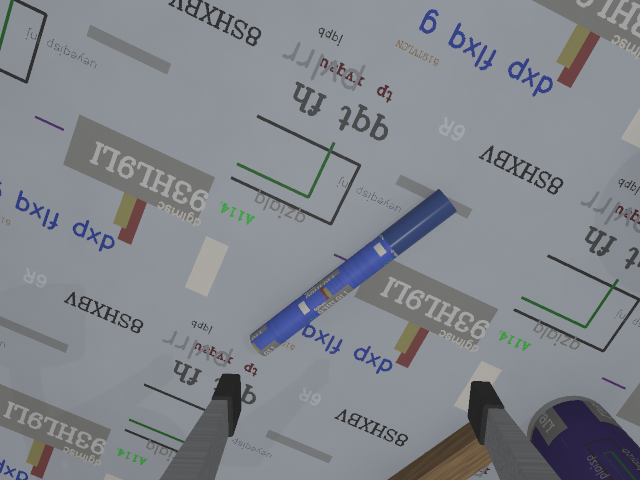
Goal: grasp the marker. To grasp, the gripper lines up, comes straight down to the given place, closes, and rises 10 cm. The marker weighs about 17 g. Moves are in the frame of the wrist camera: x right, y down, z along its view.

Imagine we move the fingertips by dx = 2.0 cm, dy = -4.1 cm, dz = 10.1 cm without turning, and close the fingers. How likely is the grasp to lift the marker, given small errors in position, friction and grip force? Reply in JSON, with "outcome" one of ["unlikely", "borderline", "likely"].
{"outcome": "likely"}

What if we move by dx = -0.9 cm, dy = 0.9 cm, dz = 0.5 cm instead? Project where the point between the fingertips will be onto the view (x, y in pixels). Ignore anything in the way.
(330, 415)

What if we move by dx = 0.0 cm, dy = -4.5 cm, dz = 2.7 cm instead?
(349, 268)
